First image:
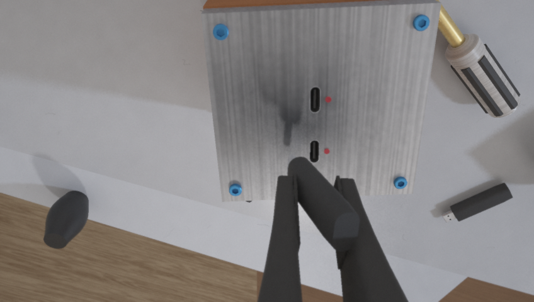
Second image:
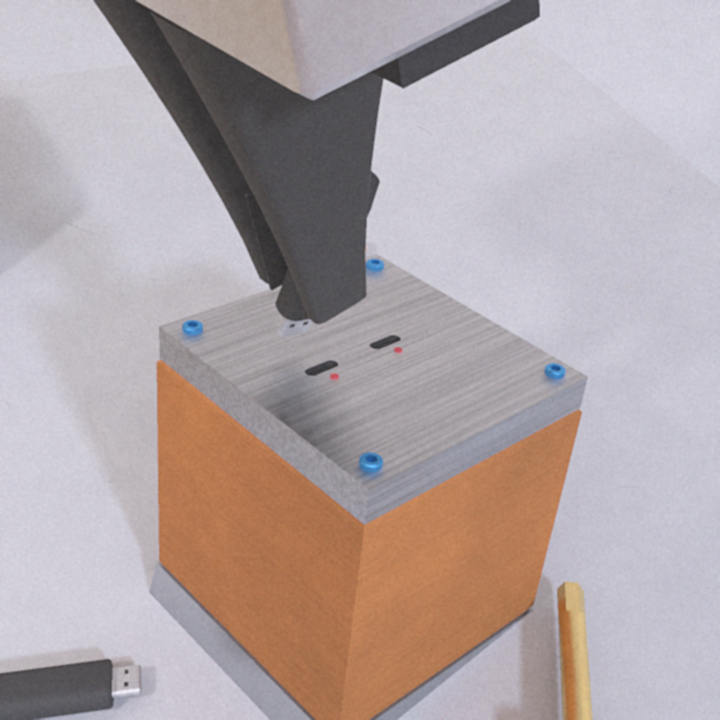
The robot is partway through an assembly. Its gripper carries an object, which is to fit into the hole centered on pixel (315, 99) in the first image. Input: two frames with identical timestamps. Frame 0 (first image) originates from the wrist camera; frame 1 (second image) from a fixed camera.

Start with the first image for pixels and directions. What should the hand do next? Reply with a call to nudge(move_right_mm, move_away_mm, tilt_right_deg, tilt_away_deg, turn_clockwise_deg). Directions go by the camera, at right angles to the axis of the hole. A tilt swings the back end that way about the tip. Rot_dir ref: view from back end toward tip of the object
nudge(12.5, -19.5, -16, 2, -6)
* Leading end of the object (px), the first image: (290, 165)
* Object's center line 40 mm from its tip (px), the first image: (341, 227)
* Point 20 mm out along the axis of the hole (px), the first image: (323, 125)
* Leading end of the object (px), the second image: (291, 331)
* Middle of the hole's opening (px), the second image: (385, 342)
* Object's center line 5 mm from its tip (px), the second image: (298, 315)
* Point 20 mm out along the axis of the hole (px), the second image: (394, 266)
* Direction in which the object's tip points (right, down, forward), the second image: [-0.33, 0.70, 0.63]
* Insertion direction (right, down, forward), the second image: [-0.09, 0.84, 0.54]
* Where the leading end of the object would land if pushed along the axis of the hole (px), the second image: (290, 352)
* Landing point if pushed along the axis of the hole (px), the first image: (289, 157)
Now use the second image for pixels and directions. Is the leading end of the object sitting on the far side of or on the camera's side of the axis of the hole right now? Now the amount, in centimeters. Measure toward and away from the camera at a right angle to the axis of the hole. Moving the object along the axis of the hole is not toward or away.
Camera's side, 0.9 cm
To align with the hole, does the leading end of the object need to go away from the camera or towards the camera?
Away
